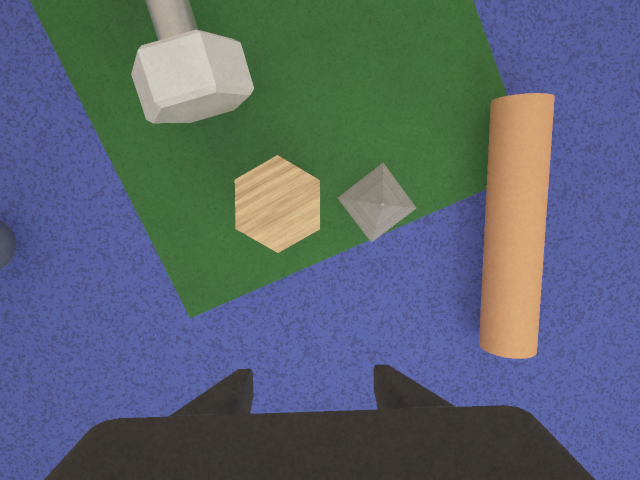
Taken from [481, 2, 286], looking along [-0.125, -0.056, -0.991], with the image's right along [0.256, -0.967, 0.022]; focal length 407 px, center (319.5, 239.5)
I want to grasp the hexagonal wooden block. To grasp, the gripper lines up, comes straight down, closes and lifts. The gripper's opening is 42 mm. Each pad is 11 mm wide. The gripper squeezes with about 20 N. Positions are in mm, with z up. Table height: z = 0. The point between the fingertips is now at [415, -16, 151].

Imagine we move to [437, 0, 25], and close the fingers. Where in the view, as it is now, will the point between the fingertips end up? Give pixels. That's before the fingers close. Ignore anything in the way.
[296, 251]

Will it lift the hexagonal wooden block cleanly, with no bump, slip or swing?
No.

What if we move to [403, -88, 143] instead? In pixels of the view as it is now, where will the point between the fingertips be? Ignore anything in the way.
[487, 442]

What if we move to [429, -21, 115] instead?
[333, 314]

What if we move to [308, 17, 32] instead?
[224, 430]
